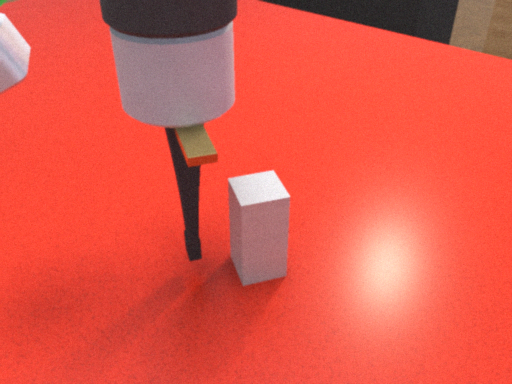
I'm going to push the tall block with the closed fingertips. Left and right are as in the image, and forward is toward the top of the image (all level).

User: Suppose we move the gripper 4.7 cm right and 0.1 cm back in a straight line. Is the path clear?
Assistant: No.
